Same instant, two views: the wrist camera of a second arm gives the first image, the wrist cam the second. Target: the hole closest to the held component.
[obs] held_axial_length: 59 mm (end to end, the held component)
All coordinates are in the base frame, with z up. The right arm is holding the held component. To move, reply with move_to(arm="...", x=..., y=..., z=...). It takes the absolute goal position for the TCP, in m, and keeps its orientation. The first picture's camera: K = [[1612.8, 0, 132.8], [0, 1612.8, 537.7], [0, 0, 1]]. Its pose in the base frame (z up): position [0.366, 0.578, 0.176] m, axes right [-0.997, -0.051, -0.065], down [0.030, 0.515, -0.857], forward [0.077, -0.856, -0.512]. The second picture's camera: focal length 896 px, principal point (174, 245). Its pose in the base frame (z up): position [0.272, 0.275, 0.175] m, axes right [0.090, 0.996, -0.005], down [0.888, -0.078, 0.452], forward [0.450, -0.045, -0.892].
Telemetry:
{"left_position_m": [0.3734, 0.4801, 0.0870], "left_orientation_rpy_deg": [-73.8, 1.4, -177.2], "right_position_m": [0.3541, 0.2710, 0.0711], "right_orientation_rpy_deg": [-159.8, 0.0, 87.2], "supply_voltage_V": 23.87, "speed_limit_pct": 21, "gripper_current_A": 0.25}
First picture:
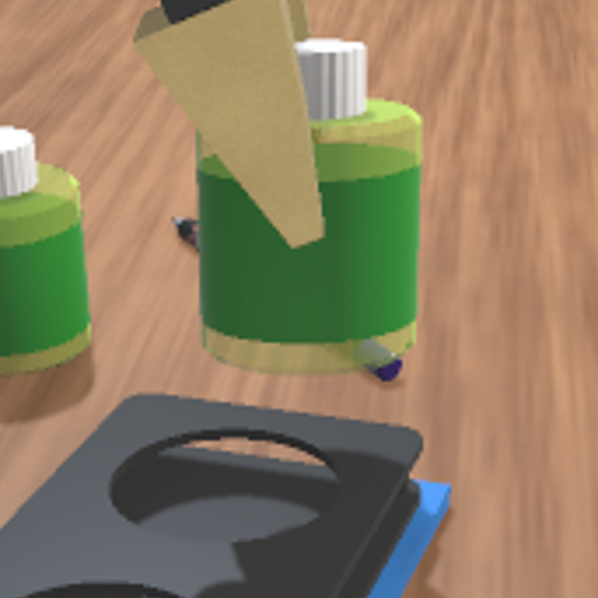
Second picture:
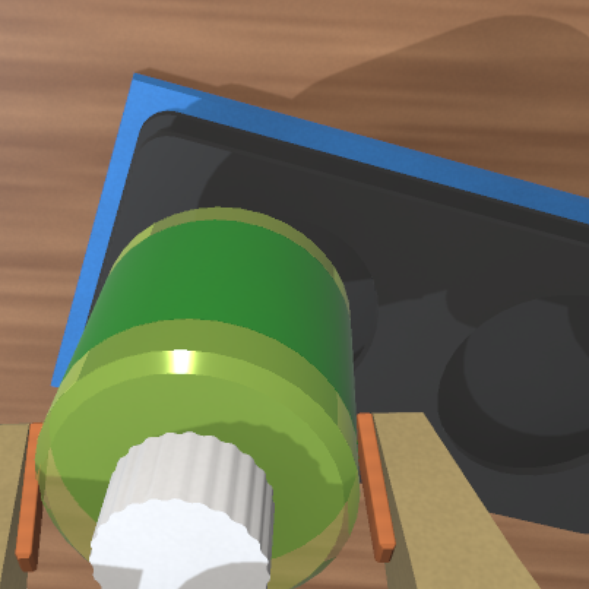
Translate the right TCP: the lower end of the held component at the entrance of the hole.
move_to(arm="right", x=0.3720, y=0.2791, z=0.0451)
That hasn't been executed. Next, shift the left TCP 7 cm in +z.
move_to(arm="left", x=0.3734, y=0.4801, z=0.1570)
